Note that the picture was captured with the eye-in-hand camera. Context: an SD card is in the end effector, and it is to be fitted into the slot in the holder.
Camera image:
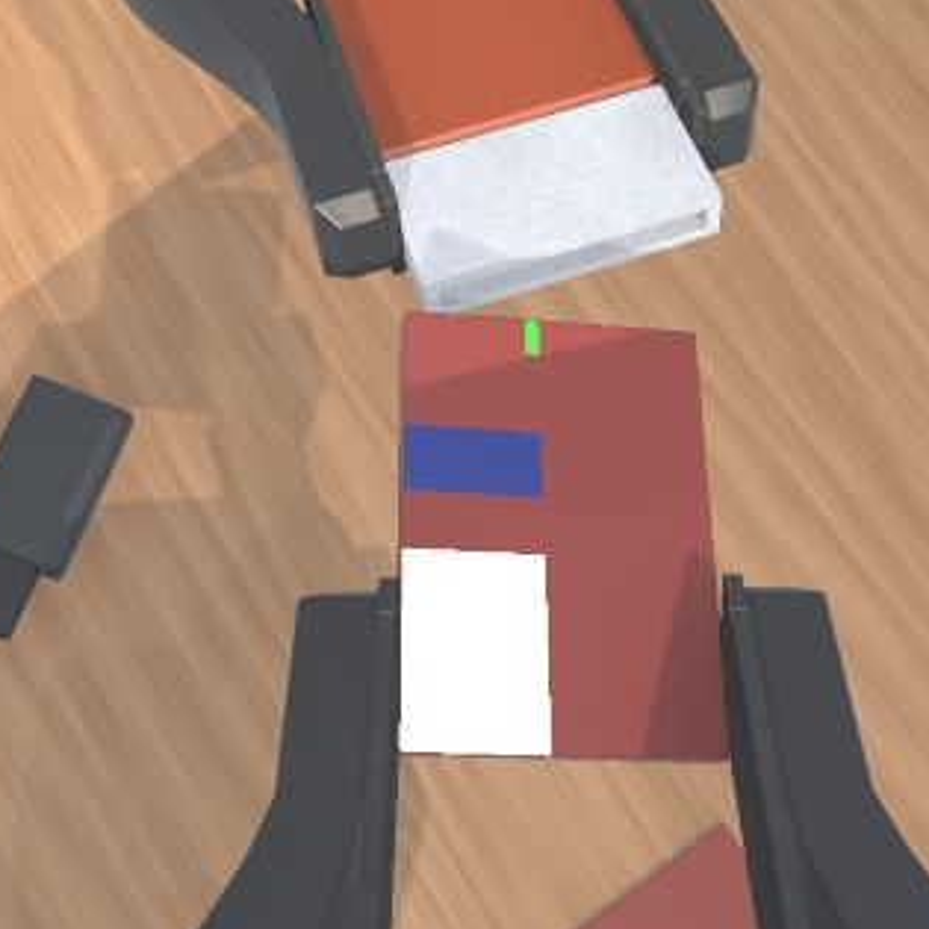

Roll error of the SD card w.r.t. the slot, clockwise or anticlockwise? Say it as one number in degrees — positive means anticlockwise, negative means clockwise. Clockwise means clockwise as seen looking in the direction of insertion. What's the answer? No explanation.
-14

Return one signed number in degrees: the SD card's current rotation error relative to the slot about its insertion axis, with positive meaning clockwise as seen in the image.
14

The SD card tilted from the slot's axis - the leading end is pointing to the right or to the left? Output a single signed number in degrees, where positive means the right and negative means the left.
+20

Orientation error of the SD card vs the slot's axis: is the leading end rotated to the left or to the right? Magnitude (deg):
right, 20 degrees

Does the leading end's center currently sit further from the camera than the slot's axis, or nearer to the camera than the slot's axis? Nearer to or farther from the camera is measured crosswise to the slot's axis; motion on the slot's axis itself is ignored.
nearer

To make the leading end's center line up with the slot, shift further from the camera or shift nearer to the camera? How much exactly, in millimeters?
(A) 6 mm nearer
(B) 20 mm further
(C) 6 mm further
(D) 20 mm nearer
C

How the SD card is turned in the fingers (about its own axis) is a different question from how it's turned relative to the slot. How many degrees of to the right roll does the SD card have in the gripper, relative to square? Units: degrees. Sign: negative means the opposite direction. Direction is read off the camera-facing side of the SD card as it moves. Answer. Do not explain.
+14

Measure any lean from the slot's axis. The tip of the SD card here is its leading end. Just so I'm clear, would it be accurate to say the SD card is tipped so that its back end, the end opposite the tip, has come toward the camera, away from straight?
No

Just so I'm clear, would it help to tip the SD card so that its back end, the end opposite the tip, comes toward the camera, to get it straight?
Yes
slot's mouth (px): [575, 258]
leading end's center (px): [549, 325]
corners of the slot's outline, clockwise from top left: [439, 290], [707, 209], [705, 227], [441, 308]
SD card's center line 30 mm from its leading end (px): [563, 727]
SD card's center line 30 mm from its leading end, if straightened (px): [699, 677]
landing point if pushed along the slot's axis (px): [514, 243]
